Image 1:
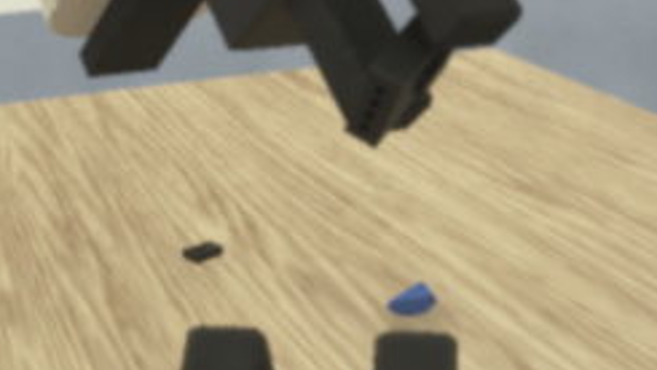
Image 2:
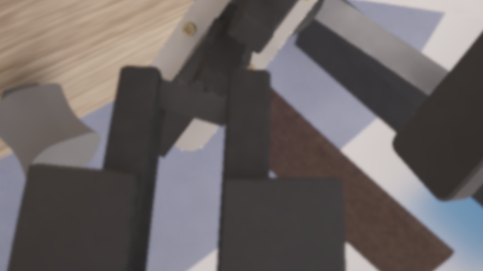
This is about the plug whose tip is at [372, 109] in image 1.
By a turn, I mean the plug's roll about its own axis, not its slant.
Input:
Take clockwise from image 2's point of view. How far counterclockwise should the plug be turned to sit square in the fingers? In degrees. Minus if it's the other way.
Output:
15
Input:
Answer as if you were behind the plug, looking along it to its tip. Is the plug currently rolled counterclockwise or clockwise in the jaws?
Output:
clockwise
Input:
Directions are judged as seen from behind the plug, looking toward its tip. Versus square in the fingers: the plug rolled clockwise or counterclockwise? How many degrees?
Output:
clockwise, 15°
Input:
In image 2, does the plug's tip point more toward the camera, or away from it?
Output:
away
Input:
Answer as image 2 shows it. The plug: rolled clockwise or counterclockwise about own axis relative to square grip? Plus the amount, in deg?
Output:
clockwise, 15°
